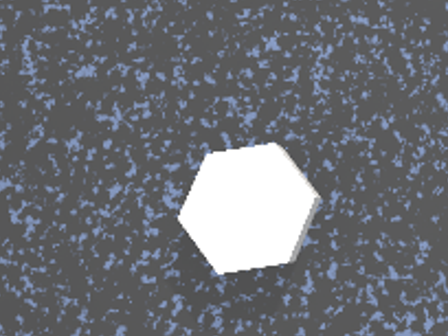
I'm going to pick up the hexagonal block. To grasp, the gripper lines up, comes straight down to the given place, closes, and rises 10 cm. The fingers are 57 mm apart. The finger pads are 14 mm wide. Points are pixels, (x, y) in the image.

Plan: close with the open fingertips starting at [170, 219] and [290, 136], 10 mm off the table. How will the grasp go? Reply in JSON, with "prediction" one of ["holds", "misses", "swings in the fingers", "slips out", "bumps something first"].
{"prediction": "holds"}
